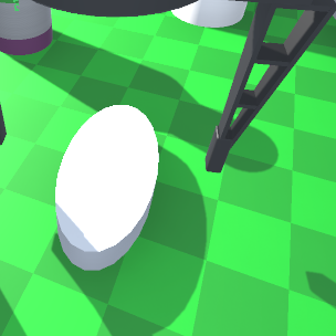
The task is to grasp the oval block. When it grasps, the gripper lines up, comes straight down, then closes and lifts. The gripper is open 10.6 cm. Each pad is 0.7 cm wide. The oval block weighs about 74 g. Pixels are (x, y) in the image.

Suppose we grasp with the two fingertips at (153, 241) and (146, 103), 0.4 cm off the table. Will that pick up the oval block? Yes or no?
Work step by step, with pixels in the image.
Way in: clear.
The fingers overlap it by 1.5 cm from their tips.
They only catch its edge, so the first finger pushes it aside.
Answer: No
